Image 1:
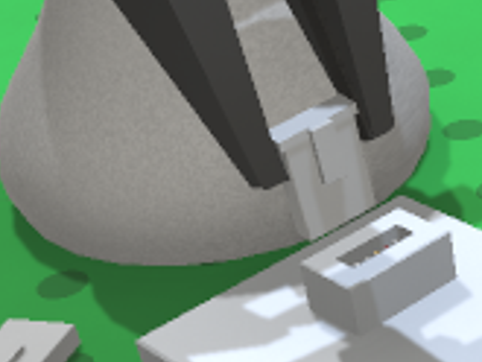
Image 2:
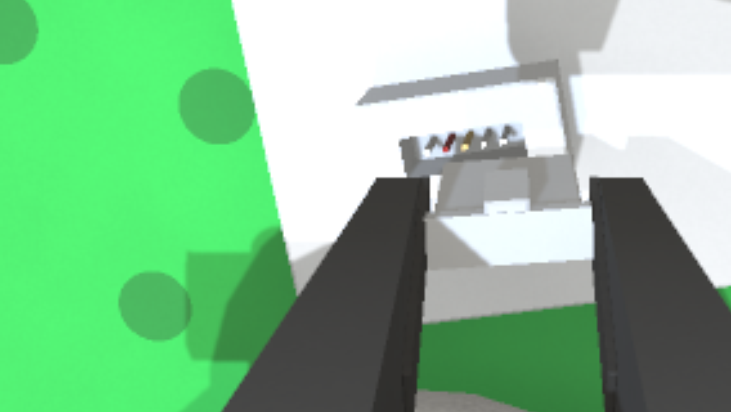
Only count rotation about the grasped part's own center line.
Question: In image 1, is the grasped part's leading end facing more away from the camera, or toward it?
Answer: Away
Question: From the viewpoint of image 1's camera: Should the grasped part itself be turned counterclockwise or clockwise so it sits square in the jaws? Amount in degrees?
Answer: Clockwise, 4°
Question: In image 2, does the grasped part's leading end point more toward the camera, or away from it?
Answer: Away
